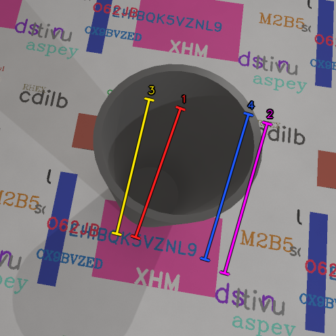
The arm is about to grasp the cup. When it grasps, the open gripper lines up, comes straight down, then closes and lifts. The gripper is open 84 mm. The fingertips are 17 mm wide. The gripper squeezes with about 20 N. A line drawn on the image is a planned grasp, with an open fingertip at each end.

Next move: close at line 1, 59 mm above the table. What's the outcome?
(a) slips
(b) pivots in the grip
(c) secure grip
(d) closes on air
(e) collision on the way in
c
